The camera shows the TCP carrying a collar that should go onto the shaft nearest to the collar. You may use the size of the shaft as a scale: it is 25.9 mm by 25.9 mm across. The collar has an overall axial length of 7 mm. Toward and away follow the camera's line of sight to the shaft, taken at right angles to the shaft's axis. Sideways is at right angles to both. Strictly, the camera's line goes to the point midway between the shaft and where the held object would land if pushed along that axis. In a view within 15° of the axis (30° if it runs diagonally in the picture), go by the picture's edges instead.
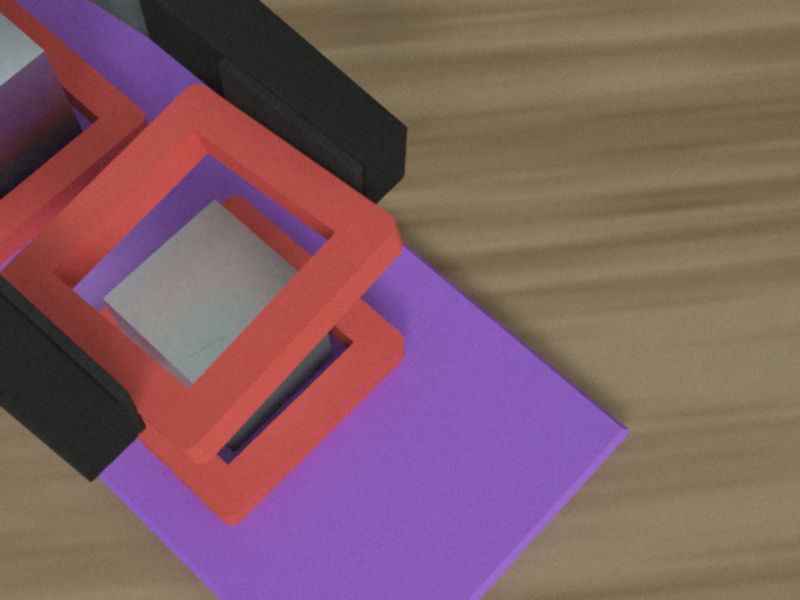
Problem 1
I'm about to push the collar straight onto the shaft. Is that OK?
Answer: Not yet. Swing the collar's upper end 8° right and 5° to the near side, pivoting on its lower end. Then slide it straight on.
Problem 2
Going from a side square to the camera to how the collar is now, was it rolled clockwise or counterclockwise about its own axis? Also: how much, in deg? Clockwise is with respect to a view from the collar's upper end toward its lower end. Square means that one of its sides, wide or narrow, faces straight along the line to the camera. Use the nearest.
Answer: Counterclockwise, 14°
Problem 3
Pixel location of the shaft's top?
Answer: [211, 294]
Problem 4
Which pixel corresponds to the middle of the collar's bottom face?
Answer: [205, 272]
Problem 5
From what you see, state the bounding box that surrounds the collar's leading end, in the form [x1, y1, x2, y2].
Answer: [10, 103, 409, 470]
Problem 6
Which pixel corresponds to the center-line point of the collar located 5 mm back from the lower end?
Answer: [195, 258]
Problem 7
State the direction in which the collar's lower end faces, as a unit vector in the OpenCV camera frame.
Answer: [0.18, 0.44, 0.88]
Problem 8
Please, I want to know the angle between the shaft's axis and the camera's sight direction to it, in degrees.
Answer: 26°
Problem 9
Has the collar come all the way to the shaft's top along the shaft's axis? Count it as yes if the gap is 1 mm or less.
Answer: No
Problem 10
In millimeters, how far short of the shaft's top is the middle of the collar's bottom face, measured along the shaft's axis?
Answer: 11.4 mm
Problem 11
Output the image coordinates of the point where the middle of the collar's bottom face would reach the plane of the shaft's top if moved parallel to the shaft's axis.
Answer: [216, 302]
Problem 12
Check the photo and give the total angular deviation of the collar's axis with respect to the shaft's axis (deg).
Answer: 9°
